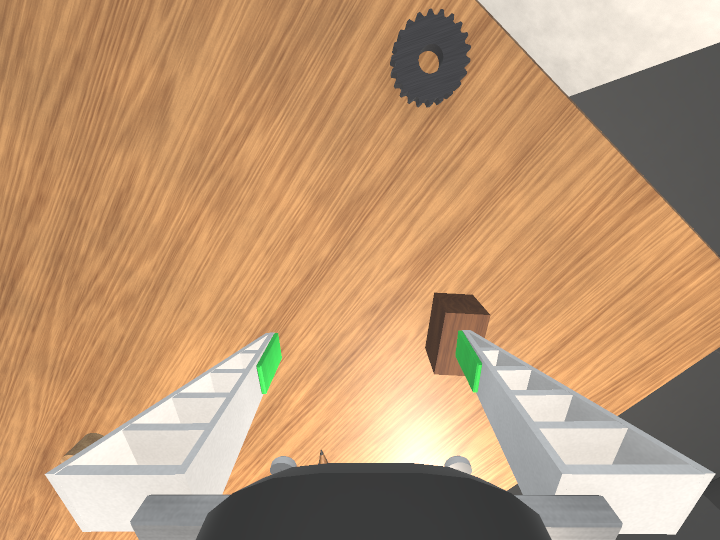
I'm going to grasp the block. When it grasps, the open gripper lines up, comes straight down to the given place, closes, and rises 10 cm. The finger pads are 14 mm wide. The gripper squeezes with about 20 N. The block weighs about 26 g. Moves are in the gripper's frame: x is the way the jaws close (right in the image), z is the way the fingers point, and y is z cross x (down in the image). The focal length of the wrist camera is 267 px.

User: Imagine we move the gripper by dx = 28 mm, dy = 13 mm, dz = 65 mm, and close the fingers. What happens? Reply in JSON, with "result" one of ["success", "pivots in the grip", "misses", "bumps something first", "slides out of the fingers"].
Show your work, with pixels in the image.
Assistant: Open fingertips: [348, 303] and [464, 302]
Their height above the table: 13 mm
Way in: a finger hits the block at [473, 322].
Answer: {"result": "bumps something first"}

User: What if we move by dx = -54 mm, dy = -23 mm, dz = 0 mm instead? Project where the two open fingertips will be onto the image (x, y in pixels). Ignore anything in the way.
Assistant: [153, 303] and [337, 300]

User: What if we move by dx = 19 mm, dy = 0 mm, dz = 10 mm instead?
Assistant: [324, 333] and [489, 330]

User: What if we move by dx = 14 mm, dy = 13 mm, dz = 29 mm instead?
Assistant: [322, 332] and [462, 331]

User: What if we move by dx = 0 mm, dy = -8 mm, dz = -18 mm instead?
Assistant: [264, 356] and [473, 354]
